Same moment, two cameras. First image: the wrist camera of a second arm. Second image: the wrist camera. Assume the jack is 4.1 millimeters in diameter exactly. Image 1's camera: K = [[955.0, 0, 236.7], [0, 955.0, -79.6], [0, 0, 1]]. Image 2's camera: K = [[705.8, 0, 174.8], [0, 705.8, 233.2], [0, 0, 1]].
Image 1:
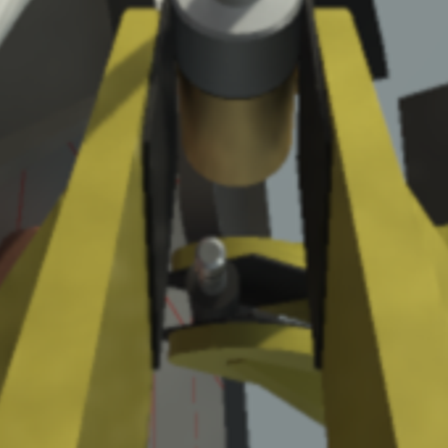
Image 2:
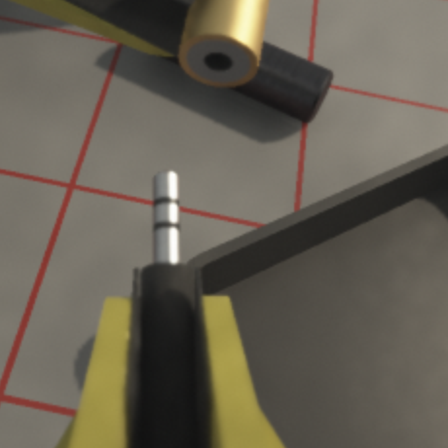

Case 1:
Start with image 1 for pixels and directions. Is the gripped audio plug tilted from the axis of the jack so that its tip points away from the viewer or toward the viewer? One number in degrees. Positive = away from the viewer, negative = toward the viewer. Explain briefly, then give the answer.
Tip at (209, 252)
30 mm back along its center line: (214, 307)
If it were straight, that would be at (214, 352)
The difference has a component of 42.7 px away from the viewer
At about 7.38 px/mm, that's 42.7 / 7.38 = 5.8 mm
Its back end leans asin(5.8 / 30) = 11° that way, so its tip points toward the viewer
Final answer: -11
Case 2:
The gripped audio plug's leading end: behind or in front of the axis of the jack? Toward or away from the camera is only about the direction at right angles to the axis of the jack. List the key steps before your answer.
Image 1: tip at (209, 252), jack at (237, 136)
Image 2: tip at (165, 175), jack at (218, 61)
Let g be the gap along the axis, d the offset away from image 1's camera, and s the offset to the right in image 1
s ≈ -3.2 mm
In image 1 it looks 12.8 mm out along the axis: 0.52 g - 0.85 d - 0.03 s = 12.8
In image 2 it looks 15.8 mm out along the axis: 0.78 g - 0.02 d - 0.62 s = 15.8
Solving: g = 17.6 mm, d = -4.2 mm
Final answer: In front
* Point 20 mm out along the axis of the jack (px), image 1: (237, 227)
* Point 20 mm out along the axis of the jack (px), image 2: (194, 184)
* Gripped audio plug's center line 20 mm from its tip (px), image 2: (167, 317)
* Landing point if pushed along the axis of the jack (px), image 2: (188, 71)
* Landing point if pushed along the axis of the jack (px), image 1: (206, 173)
